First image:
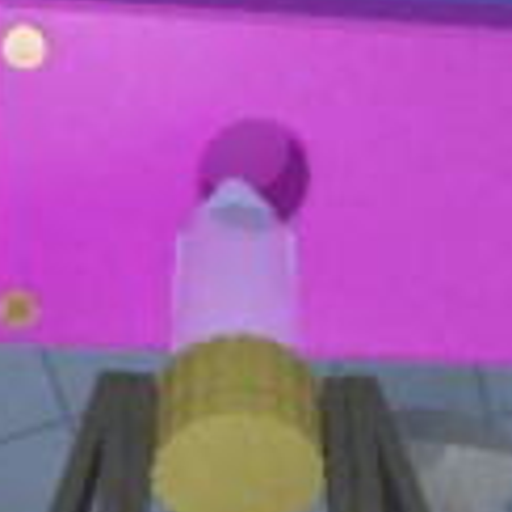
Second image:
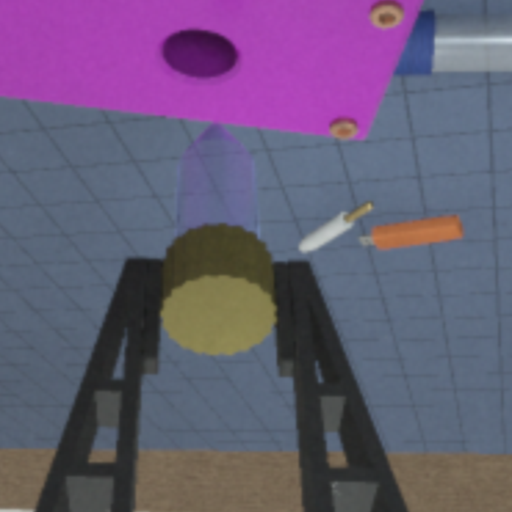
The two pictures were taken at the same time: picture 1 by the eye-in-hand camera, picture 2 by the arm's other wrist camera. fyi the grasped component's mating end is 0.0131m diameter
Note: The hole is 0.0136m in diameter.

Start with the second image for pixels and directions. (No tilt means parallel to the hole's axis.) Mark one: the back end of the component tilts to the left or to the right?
right

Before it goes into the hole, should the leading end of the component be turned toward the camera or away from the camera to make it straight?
toward

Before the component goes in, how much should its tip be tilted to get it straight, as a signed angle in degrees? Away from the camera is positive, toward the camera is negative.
-21°

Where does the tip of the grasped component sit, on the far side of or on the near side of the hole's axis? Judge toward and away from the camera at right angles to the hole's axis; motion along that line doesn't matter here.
far side

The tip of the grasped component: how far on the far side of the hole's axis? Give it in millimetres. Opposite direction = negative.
2

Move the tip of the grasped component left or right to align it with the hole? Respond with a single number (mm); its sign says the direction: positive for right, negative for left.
-4

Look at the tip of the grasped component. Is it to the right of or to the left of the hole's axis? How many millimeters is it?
right, 4 mm
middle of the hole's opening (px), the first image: (256, 180)
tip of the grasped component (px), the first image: (234, 189)
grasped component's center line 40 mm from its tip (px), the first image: (237, 433)
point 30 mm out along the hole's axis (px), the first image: (289, 250)
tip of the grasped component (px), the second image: (215, 130)
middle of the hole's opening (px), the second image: (198, 58)
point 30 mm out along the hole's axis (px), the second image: (182, 203)
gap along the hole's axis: 13 mm
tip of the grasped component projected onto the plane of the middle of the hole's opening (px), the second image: (222, 68)
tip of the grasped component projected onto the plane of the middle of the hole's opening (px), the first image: (223, 162)
